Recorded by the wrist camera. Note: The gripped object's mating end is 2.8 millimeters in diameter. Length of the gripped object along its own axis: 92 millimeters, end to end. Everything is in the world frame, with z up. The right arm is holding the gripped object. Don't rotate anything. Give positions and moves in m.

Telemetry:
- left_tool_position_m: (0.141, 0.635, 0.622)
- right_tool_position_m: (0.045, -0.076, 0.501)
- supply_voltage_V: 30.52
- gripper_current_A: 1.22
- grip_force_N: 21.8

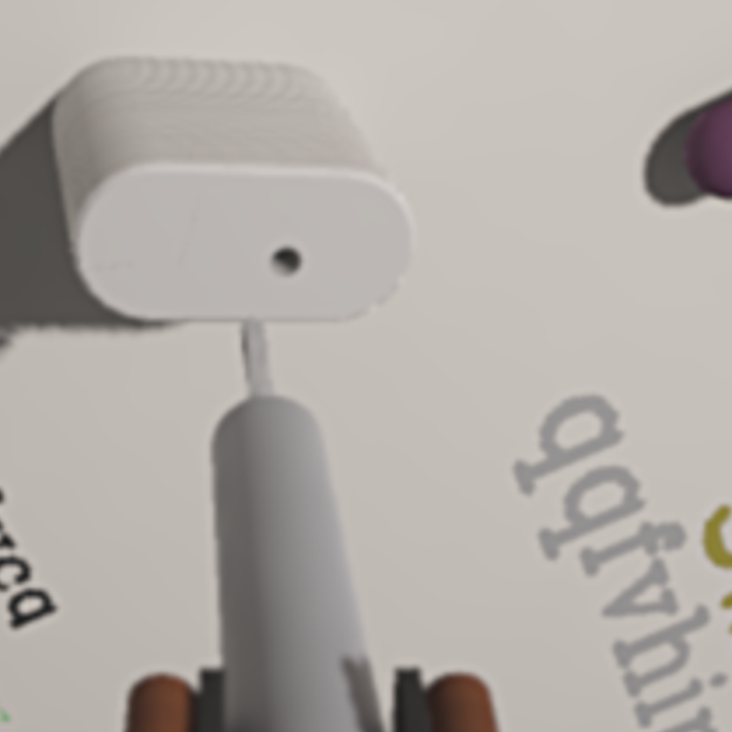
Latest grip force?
21.8 N

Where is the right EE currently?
(0.045, -0.076, 0.501)

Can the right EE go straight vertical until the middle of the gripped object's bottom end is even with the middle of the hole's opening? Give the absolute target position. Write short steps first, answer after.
Now at (0.045, -0.076, 0.501)
Move by (0.000, 0.000, -0.011)
x: 0.045 + 0.000 = 0.045
y: -0.076 + 0.000 = -0.076
z: 0.501 - 0.011 = 0.490
=> (0.045, -0.076, 0.490)

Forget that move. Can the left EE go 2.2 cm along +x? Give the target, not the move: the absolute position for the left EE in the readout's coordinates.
(0.163, 0.635, 0.622)
